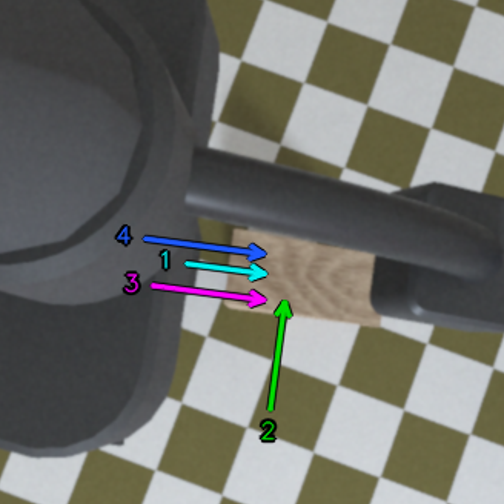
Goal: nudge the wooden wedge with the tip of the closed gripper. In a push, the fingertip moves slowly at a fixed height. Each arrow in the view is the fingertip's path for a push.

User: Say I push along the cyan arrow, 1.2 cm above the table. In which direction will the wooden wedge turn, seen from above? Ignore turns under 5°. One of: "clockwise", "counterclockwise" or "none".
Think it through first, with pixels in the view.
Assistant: The push goes from [186, 263] to [264, 273].
In the view, it goes mostly right.
The center of mass is at [289, 278].
The push's line passes through the center of mass.
Pushing right, through the center of mass, slides it with almost no turn.
Answer: none
